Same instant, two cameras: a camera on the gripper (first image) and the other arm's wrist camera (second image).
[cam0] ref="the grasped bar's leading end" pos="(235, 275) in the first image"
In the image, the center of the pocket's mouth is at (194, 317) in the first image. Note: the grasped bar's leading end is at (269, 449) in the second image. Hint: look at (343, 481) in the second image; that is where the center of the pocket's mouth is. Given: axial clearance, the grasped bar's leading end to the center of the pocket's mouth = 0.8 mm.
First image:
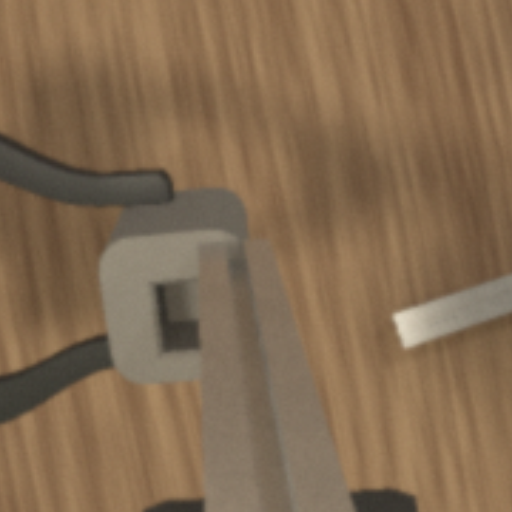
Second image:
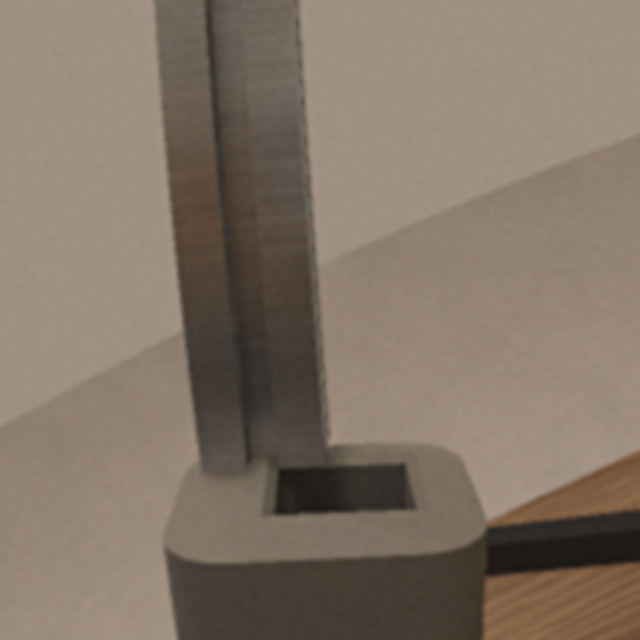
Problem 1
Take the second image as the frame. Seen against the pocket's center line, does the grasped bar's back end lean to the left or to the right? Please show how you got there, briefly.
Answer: Tip at (269, 449)
50 mm back along its center line: (233, 43)
If it were straight, that would be at (249, 40)
The difference has a component of 16.6 px to the left
At about 8.75 px/mm, that's 16.6 / 8.75 = 1.9 mm
Its back end leans asin(1.9 / 50) = 2° that way, so its tip points to the right
Answer: left

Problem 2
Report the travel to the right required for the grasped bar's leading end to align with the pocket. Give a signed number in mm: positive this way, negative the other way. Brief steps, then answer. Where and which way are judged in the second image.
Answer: Tip at (269, 449), pocket at (343, 481)
Gap along the axis ≈ 0.8 mm
Pushed straight in, it lands at (269, 455)
Its miss has a component of 71.7 px to the left
Scale that way ≈ 8.28 px/mm
Offset = 71.7 / 8.28 = 8.7 mm
Answer: 8.7

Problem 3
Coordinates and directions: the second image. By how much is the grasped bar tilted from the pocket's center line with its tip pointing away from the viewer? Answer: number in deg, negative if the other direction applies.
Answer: -3

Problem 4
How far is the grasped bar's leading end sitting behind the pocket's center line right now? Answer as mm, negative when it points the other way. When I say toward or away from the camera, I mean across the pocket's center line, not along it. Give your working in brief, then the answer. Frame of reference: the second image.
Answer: The second image: tip at (269, 449), pocket at (343, 481)
The first image: tip at (235, 275), pocket at (194, 317)
Let g be the gap along the axis, d the offset away from the second image's camera, and s the offset to the right in the second image
s ≈ -8.7 mm
In the second image it looks 4.4 mm out along the axis: 0.93 g + 0.37 d + 0.02 s = 4.4
In the first image it looks 7.6 mm across the axis (right is positive): 0.97 d + 0.25 s = 7.6
Solving: g = 0.9 mm, d = 10.1 mm
Answer: 10.1
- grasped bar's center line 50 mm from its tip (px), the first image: (248, 356)
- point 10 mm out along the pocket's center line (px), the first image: (192, 334)
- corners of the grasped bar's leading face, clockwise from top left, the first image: (198, 243), (269, 238), (272, 306), (203, 311)
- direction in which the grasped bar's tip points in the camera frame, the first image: [-0.14, -0.31, 0.94]
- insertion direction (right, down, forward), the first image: [-0.09, -0.36, 0.93]
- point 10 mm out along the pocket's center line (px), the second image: (340, 398)
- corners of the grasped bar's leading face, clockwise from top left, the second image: (219, 436), (330, 428), (327, 463), (201, 473)
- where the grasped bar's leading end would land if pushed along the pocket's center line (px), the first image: (235, 274)

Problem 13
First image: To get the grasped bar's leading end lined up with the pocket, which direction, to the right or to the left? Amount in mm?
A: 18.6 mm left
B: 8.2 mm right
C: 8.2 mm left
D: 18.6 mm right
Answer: C

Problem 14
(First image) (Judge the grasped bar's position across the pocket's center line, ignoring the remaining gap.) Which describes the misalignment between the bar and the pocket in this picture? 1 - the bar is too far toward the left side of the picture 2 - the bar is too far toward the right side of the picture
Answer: 2
